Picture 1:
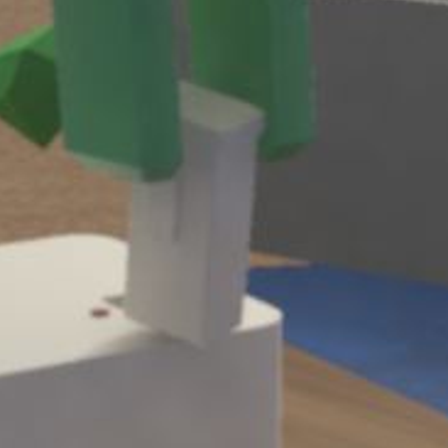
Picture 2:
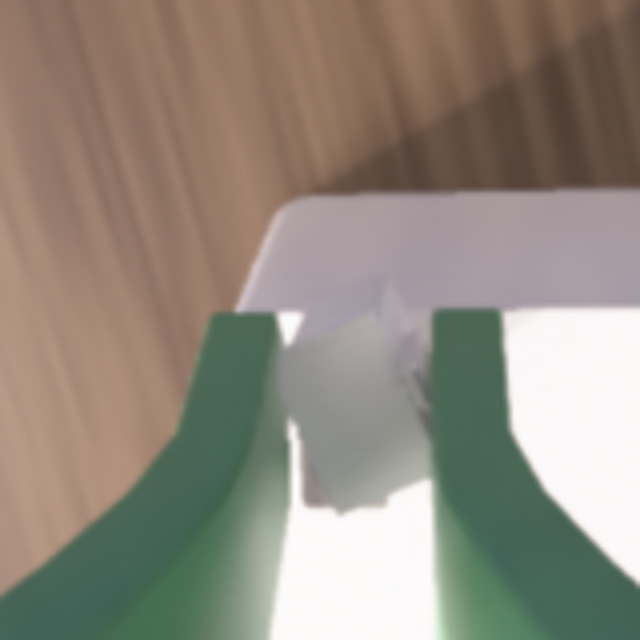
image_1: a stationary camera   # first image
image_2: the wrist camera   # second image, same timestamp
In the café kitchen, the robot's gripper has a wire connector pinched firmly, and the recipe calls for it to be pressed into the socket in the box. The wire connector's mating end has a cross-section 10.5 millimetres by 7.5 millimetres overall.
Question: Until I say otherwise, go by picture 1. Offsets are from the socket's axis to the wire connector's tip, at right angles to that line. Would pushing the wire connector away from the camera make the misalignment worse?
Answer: No
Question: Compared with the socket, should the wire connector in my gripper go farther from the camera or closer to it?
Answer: It should go farther from the camera.
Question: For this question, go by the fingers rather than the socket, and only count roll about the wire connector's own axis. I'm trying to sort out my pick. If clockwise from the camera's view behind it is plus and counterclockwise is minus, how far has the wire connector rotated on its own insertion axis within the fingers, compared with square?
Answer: -23°
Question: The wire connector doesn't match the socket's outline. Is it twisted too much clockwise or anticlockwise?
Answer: anticlockwise
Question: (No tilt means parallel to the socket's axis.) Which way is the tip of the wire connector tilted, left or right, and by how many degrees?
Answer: Left, 4 degrees
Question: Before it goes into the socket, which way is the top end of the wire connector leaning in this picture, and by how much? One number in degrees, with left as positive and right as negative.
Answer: -4°
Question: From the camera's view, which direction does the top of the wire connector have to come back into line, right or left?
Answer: Left
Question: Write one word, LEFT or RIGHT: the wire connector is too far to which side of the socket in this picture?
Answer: RIGHT
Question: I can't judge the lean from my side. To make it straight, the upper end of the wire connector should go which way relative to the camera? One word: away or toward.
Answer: away
